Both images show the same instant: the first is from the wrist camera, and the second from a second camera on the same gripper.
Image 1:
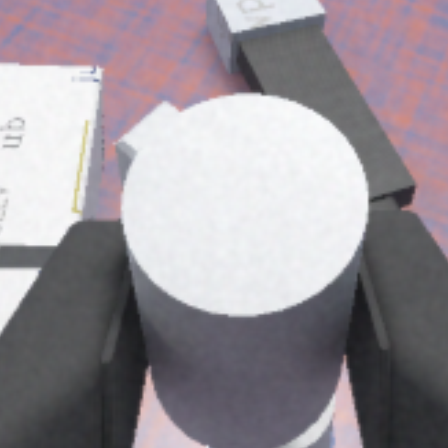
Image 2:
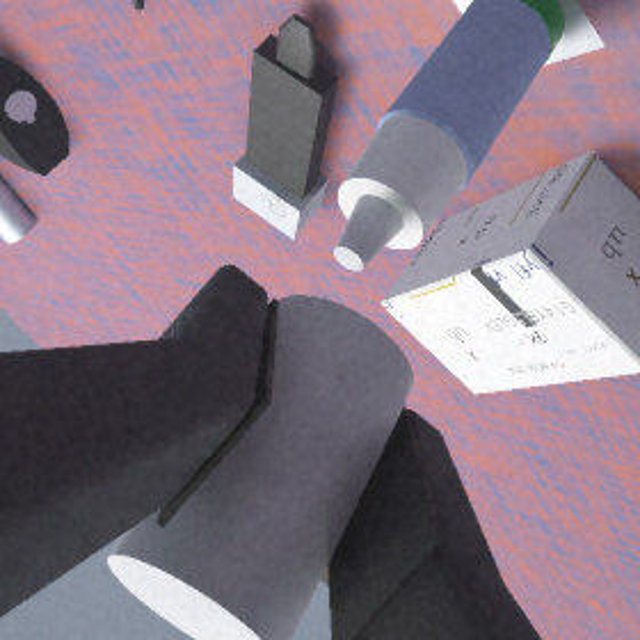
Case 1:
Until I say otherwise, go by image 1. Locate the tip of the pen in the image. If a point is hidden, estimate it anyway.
(283, 363)

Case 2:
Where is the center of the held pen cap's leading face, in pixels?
(247, 353)

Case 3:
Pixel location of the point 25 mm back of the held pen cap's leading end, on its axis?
(246, 226)

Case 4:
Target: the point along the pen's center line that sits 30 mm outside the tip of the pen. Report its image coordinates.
(308, 210)

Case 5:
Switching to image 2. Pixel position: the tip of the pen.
(348, 259)

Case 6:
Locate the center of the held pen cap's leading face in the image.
(341, 347)

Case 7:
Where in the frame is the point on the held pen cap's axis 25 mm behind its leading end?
(219, 563)

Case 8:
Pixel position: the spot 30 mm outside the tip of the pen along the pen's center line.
(198, 471)

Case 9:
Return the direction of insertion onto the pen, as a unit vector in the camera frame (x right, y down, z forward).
[0.48, -0.60, 0.64]

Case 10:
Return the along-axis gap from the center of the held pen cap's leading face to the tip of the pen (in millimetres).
11.3 mm

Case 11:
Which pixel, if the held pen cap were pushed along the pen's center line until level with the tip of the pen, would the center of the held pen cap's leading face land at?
(389, 274)

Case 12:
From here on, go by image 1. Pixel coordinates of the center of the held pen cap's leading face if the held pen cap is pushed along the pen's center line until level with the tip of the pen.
(242, 401)

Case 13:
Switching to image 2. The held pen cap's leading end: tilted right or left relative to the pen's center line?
Left

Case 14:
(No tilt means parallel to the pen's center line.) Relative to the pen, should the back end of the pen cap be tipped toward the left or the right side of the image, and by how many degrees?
Toward the left side, 3.4 degrees

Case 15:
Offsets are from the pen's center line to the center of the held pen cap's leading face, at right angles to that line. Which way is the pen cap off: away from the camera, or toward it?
toward

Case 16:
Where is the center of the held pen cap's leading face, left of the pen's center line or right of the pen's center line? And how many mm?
Right, 5.1 mm

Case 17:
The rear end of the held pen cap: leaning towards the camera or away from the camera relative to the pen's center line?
Towards
